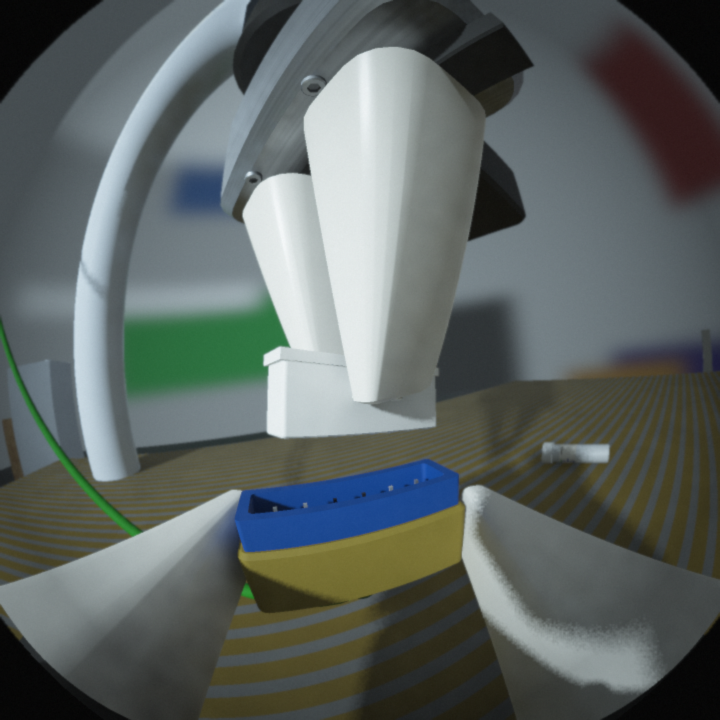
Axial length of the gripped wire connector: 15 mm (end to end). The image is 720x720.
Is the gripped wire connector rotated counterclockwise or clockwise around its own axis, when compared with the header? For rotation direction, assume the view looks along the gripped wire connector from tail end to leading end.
Counterclockwise
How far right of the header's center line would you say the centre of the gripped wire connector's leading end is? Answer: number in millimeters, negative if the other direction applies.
4.2
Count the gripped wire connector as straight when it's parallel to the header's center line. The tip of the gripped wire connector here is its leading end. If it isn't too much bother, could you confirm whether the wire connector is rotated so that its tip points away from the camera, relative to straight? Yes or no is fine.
No
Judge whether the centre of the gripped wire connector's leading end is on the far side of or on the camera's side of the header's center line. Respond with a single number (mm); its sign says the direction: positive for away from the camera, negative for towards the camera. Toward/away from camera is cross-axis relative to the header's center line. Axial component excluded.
5.2
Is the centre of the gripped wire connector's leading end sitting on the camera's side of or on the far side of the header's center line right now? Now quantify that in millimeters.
5.2 mm to the far side
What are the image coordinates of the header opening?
[348, 489]
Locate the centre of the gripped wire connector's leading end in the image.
[363, 432]
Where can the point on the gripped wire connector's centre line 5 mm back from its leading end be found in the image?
[363, 408]
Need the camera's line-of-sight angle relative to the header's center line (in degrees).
65
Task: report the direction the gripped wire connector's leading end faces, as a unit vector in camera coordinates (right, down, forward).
[0.00, 0.98, -0.17]
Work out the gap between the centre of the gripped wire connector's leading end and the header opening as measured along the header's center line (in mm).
10.4
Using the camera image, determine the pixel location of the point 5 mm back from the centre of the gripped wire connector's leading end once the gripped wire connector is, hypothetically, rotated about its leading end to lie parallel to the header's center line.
[361, 408]
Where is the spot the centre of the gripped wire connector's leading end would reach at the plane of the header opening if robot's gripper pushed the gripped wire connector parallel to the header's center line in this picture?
[367, 477]
